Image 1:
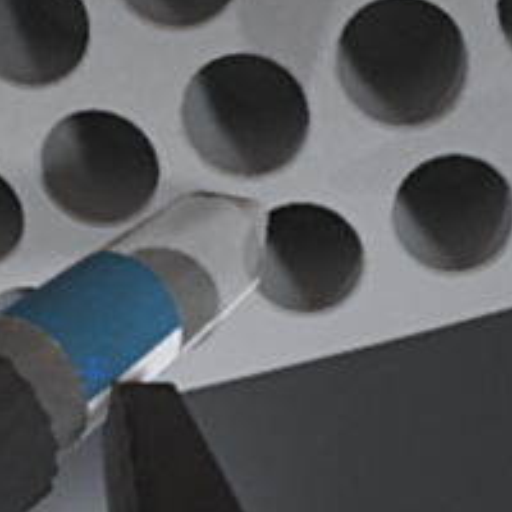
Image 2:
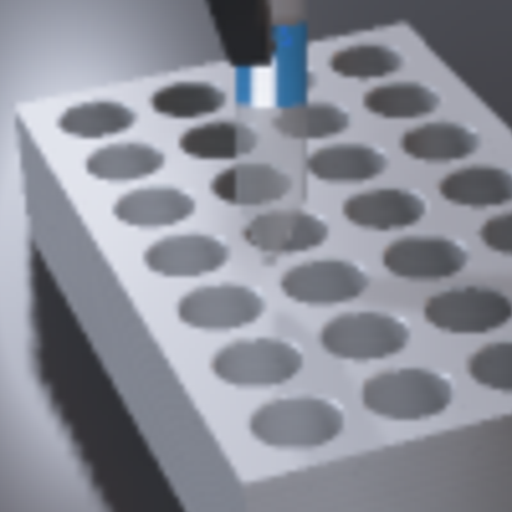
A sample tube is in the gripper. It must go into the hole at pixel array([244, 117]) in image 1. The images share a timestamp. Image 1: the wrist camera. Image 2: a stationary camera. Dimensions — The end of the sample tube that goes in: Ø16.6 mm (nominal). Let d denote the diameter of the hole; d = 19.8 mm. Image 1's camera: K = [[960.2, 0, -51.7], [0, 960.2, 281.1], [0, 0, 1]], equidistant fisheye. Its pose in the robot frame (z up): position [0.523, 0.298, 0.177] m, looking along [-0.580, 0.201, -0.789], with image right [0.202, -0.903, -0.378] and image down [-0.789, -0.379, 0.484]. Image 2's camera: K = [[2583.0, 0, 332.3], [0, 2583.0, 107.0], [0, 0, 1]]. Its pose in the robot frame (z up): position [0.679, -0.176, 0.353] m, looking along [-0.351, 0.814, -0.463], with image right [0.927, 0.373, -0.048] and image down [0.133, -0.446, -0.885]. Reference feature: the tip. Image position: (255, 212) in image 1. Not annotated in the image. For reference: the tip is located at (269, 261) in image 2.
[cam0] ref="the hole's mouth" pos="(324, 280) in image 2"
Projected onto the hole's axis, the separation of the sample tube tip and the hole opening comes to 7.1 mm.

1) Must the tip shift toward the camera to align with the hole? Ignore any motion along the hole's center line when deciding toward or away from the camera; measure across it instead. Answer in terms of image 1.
yes

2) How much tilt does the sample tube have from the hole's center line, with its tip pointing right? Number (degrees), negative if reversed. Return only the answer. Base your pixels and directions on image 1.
20

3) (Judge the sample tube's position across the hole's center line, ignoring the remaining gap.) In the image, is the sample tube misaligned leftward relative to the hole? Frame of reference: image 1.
No
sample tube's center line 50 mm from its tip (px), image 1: (57, 363)
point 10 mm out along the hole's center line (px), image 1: (236, 140)
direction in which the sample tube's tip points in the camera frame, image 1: [0.67, -0.39, 0.63]
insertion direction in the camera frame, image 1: [0.38, -0.48, 0.79]
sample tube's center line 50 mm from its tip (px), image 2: (271, 46)
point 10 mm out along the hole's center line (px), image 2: (322, 243)
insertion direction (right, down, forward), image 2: [0.05, 0.88, 0.46]
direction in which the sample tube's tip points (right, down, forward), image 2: [-0.01, 0.99, 0.14]
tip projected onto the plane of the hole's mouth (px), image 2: (271, 287)
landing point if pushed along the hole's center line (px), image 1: (260, 192)
